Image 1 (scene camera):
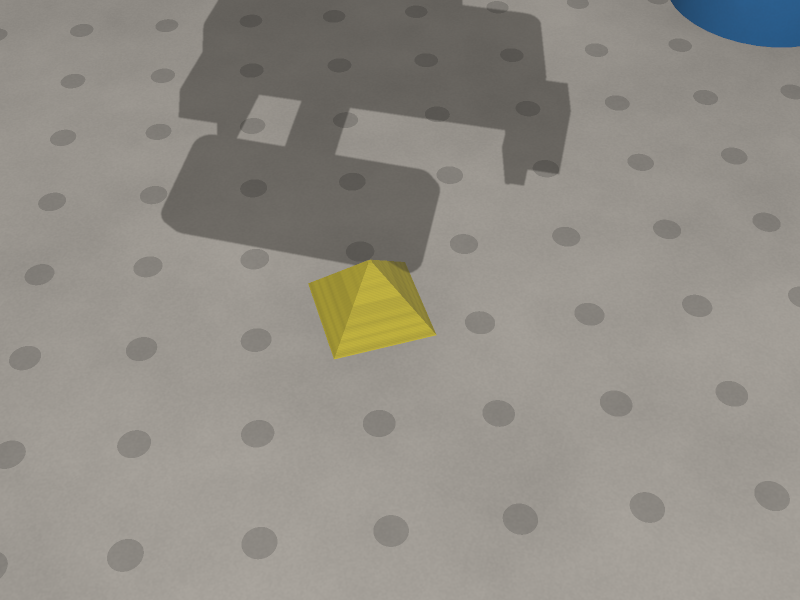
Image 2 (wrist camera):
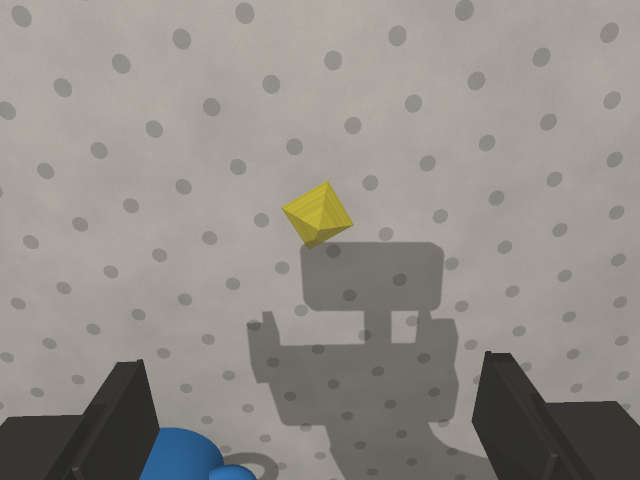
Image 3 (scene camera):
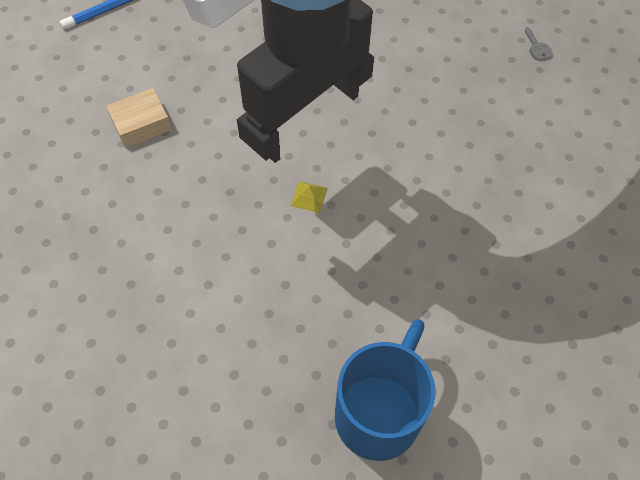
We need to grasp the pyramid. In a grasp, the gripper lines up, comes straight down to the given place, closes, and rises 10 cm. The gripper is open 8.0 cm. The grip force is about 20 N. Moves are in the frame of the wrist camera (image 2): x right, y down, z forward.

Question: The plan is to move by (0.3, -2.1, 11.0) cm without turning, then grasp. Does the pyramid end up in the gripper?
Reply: No.

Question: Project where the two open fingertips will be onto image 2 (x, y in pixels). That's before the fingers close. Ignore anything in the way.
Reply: (249, 271) and (399, 268)

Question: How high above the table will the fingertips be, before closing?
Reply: 1.2 cm

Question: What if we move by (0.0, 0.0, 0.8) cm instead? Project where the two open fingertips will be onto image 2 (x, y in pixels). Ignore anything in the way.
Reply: (166, 382) and (464, 375)

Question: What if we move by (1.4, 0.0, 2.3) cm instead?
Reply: (229, 365) and (491, 358)
